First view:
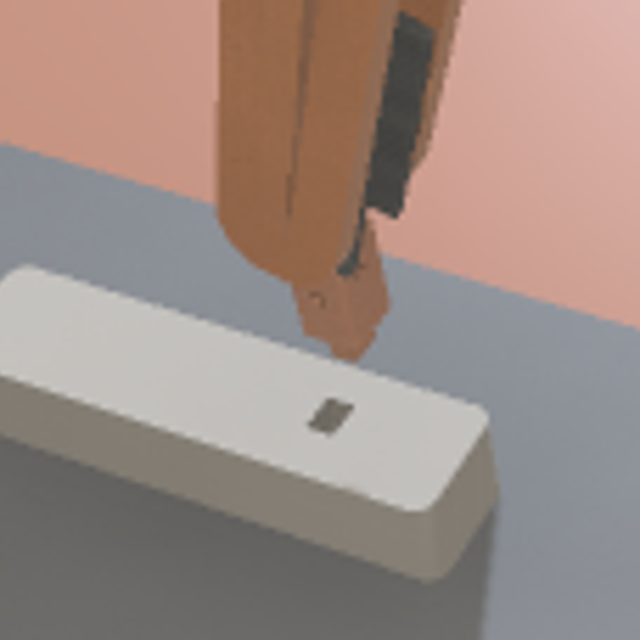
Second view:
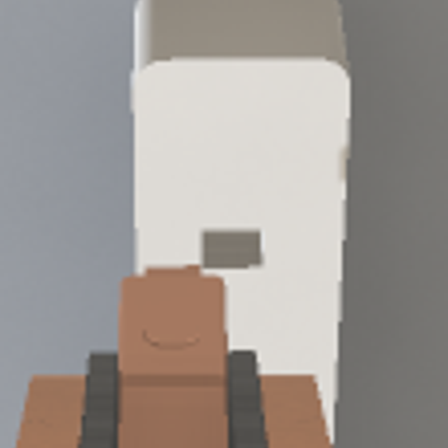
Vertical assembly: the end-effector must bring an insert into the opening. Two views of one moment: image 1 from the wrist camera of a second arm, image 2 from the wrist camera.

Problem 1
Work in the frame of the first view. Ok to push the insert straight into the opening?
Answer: Not yet. Shift the insert 5 mm left and 3 mm towards the camera. Then push it straight in.
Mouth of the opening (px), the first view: [330, 416]
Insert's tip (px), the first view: [354, 347]
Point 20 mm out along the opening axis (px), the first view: [298, 295]
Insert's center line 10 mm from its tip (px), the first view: [339, 285]
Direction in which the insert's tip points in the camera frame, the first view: [0.03, 0.63, 0.78]
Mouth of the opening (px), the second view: [231, 249]
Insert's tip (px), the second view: [172, 281]
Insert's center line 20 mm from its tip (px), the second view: [173, 432]
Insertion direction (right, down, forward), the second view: [0.00, -0.61, 0.79]
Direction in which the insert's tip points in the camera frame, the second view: [0.00, -0.61, 0.79]
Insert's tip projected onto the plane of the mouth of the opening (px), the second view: [172, 231]
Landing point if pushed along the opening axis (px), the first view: [365, 392]
